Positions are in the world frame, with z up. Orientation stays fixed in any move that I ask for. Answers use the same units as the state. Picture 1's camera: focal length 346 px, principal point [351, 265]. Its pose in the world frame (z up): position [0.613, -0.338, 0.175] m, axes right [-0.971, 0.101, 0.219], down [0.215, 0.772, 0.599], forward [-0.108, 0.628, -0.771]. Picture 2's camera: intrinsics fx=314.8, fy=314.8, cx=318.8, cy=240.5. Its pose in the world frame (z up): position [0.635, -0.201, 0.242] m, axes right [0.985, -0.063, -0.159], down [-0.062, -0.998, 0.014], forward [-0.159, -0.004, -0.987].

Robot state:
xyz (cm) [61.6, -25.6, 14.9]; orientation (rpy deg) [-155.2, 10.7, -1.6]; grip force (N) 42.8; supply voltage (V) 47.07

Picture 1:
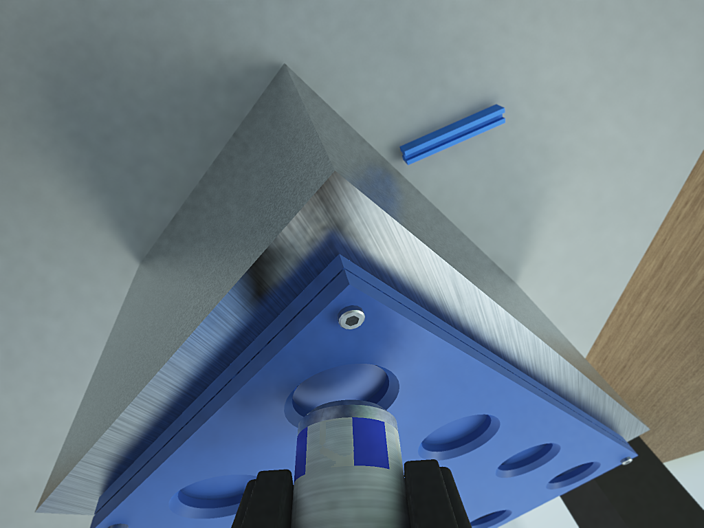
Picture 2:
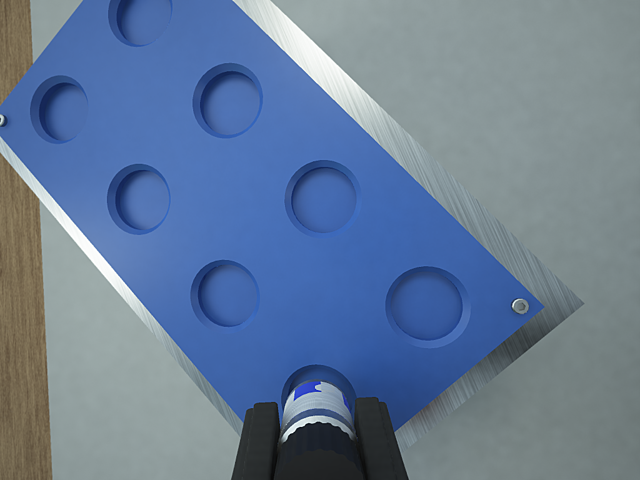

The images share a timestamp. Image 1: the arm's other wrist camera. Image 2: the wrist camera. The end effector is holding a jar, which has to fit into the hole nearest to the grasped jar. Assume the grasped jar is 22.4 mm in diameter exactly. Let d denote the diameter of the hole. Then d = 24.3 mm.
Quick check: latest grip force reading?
42.8 N
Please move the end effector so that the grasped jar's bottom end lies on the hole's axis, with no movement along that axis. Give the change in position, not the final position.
[0.0, 0.0, 0.0]
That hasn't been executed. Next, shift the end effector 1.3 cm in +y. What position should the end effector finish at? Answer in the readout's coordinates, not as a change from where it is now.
[61.6, -24.3, 14.9]
